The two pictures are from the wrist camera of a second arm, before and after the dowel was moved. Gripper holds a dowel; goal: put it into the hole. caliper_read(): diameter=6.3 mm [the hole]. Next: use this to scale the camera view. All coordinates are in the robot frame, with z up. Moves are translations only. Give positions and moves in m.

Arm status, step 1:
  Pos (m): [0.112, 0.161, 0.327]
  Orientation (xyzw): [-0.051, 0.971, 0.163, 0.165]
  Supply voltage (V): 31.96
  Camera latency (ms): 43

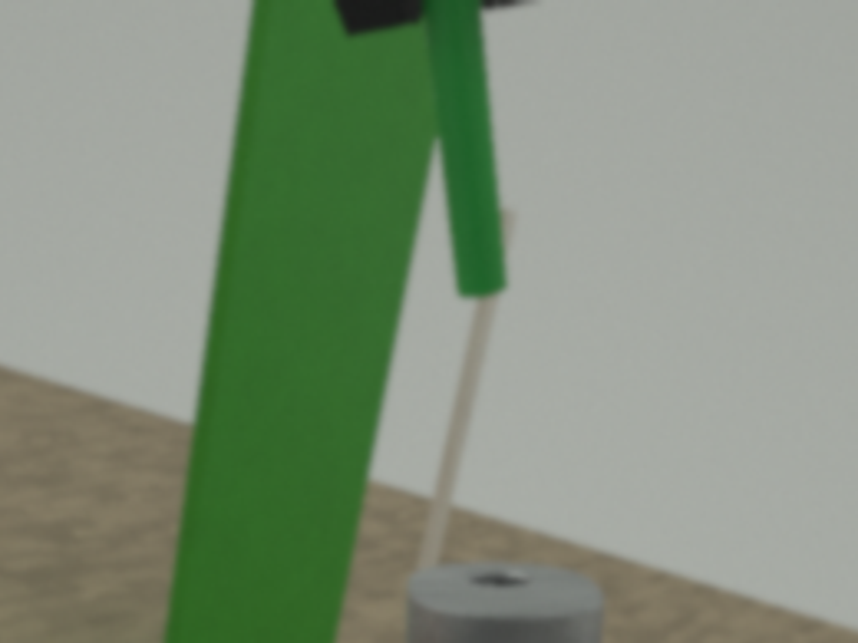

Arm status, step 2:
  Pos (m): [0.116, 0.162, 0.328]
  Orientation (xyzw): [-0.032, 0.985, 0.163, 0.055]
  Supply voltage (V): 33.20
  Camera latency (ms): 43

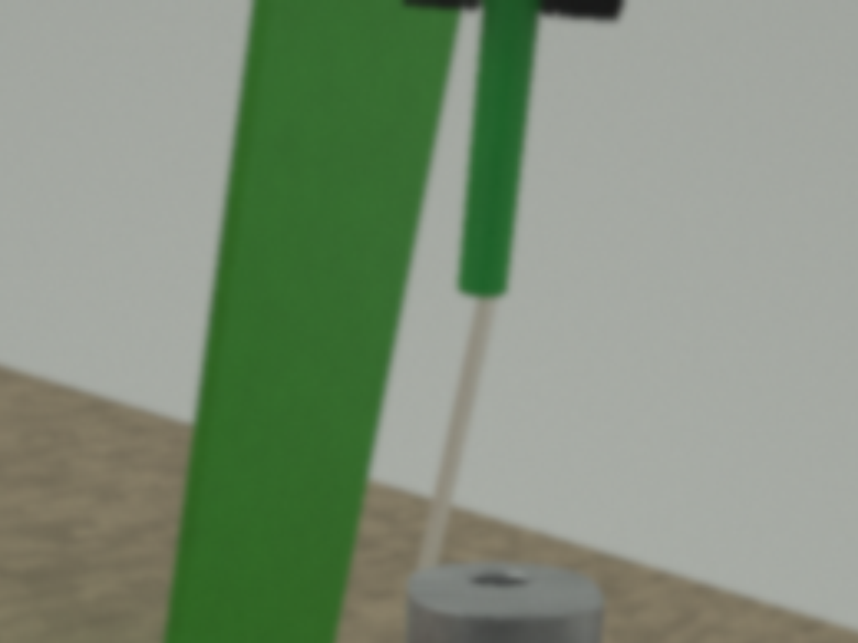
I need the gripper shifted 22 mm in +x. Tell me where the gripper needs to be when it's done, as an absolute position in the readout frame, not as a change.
[0.138, 0.162, 0.328]
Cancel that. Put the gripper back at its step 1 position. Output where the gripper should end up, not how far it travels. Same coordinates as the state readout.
[0.112, 0.161, 0.327]
